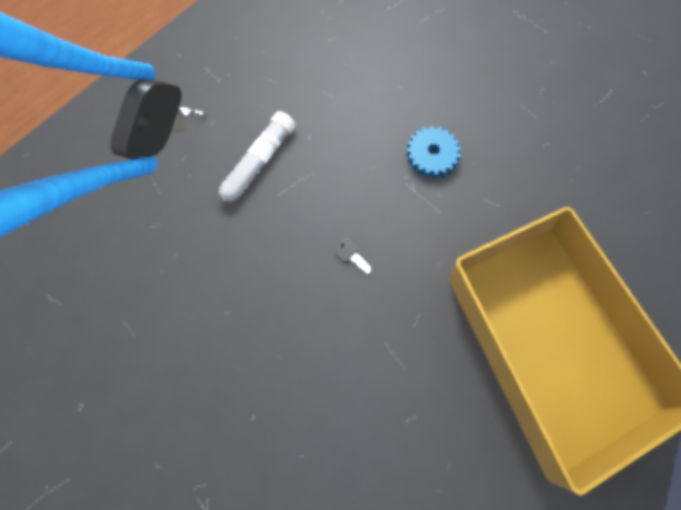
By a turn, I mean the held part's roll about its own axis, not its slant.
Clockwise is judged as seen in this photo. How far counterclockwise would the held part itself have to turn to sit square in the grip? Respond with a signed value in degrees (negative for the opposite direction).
19.4
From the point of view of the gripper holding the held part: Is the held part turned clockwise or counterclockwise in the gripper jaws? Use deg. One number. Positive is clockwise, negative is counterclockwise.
19.4
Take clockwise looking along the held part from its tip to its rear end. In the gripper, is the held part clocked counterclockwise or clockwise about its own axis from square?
Counterclockwise
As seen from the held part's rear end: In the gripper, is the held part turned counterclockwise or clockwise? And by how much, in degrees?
Clockwise, 19.4 deg
